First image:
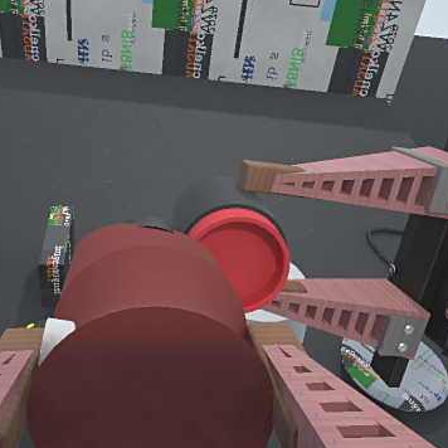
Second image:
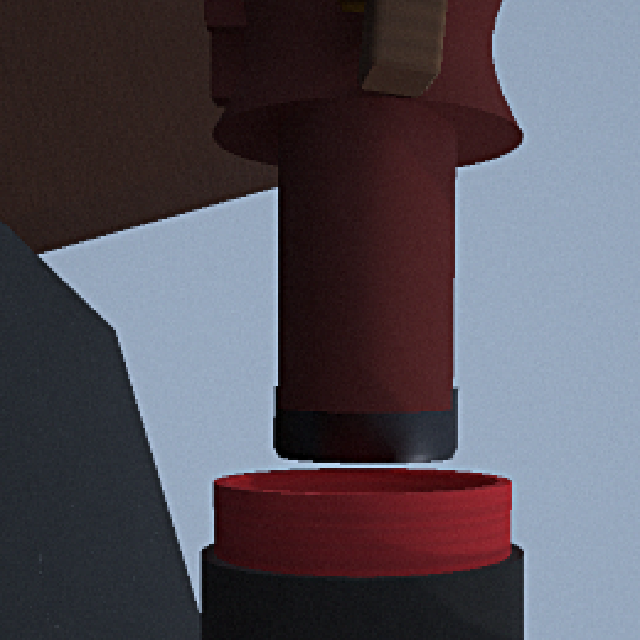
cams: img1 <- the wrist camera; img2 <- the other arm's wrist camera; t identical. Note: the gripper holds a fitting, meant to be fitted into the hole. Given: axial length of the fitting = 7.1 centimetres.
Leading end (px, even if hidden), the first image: x=147, y=254
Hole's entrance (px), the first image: x=236, y=267
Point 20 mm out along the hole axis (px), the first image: x=249, y=298
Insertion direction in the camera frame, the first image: [-0.03, -0.30, 0.95]
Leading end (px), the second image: x=365, y=456
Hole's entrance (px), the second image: x=362, y=479
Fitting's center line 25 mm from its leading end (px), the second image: x=366, y=282
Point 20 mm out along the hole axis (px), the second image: x=362, y=305
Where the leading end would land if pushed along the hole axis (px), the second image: x=365, y=461
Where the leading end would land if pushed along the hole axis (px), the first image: x=147, y=253

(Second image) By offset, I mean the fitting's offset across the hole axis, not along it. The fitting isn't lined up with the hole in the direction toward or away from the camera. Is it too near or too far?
Too far

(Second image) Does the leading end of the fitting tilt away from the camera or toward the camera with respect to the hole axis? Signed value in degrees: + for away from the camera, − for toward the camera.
0

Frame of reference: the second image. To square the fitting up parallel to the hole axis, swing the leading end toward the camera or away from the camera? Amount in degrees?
0°

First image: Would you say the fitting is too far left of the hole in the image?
Yes
